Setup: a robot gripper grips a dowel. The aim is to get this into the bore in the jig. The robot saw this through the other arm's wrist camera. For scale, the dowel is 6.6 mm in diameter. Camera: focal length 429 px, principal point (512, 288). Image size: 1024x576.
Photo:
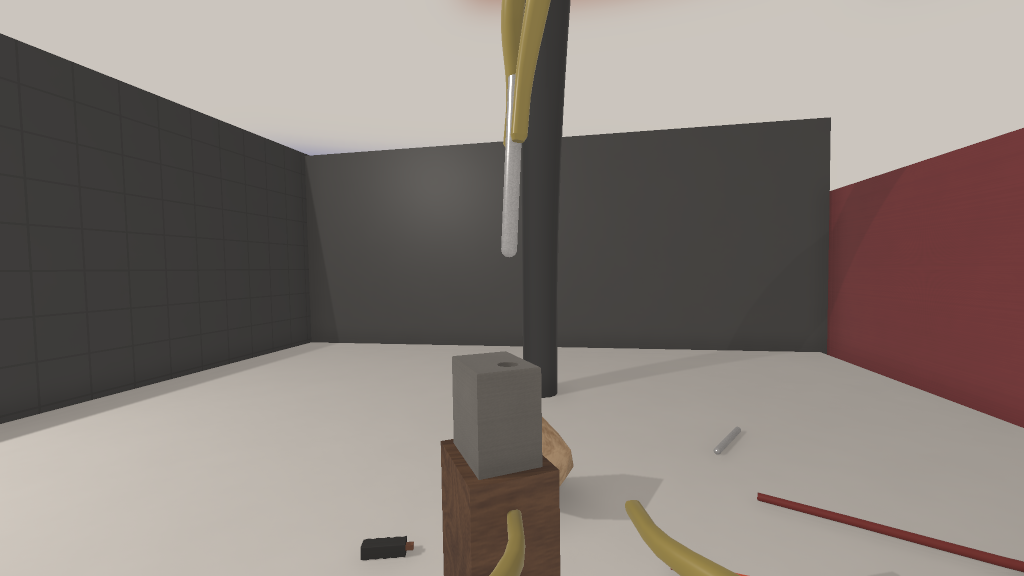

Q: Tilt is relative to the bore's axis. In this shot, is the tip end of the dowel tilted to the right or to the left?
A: It's tilted to the left.

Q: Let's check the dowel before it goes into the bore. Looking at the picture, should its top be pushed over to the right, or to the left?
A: Left

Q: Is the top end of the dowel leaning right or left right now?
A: Right

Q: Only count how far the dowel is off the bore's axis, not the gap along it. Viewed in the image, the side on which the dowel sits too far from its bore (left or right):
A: Right

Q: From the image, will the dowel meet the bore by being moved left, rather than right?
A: Yes

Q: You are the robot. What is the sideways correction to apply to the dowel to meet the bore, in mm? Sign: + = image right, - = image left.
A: -1.0 mm

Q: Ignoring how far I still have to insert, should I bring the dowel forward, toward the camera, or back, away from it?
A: I should bring it forward.

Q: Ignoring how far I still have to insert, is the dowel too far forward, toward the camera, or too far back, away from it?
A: It's too far back.

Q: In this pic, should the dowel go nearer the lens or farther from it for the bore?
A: Nearer
